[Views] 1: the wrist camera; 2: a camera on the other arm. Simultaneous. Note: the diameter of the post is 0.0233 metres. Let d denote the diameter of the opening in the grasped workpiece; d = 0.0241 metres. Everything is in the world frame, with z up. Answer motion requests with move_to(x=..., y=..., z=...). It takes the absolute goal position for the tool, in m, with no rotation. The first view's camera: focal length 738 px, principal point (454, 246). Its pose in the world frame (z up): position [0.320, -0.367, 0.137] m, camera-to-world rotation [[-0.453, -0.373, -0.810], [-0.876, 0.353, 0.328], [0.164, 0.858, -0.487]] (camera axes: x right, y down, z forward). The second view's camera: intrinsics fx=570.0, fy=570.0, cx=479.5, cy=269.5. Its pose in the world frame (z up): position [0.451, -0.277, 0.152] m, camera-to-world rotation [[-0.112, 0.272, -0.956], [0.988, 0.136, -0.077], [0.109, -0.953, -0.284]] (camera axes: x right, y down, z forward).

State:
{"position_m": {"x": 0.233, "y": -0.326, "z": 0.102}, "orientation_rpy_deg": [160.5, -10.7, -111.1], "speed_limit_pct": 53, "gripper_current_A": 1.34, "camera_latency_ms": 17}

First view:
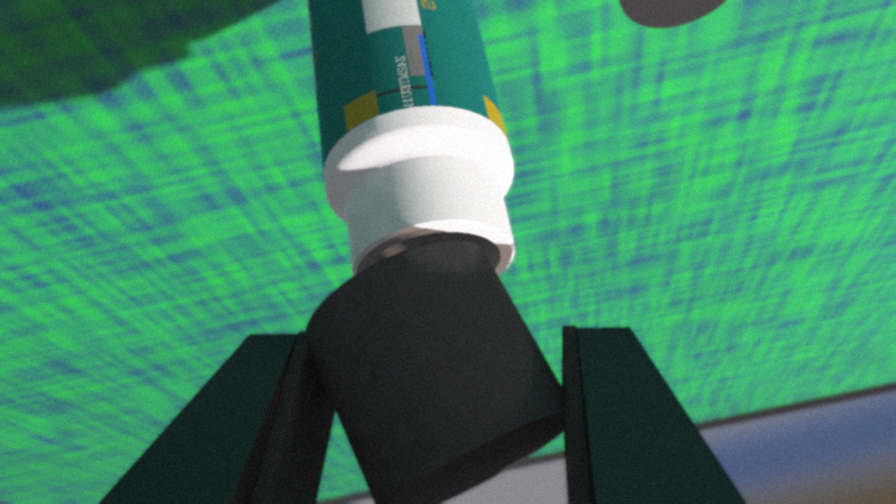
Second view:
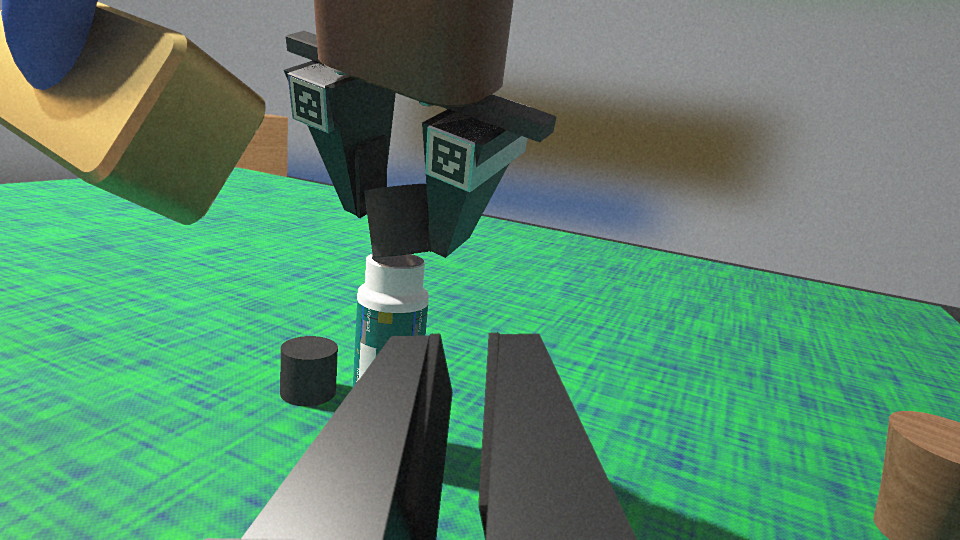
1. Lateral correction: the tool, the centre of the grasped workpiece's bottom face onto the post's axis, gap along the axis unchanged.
move_to(x=0.230, y=-0.331, z=0.102)
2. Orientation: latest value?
[160.5, -10.7, -111.1]
